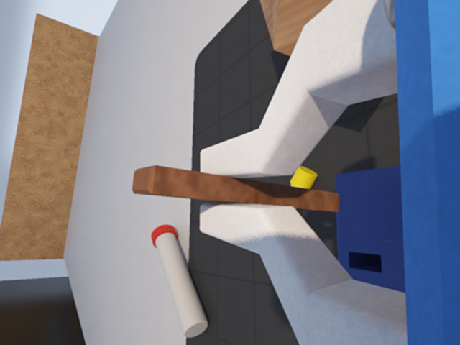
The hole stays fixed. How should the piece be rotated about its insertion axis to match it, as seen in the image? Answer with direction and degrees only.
counterclockwise 4 degrees

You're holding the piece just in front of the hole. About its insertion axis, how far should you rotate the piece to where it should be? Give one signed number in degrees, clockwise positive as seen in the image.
-4°

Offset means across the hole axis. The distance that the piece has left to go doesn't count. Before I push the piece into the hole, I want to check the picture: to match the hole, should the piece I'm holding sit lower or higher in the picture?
lower

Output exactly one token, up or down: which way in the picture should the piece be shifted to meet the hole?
down
